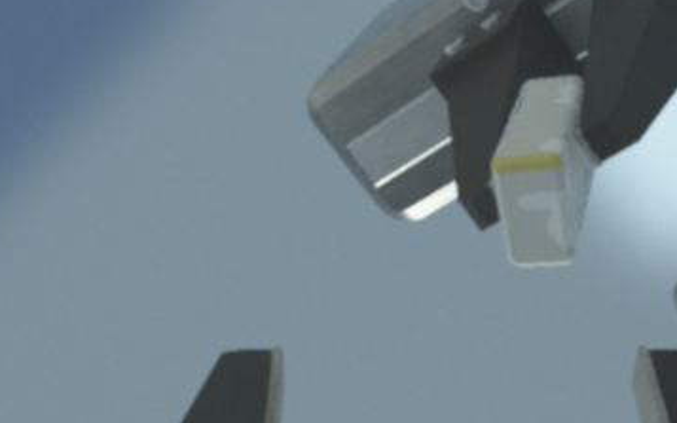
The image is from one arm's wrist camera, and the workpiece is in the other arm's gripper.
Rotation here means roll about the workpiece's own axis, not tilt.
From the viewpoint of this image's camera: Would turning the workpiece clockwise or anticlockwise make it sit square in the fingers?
anticlockwise

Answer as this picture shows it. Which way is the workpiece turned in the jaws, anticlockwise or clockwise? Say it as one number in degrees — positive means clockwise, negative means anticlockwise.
27
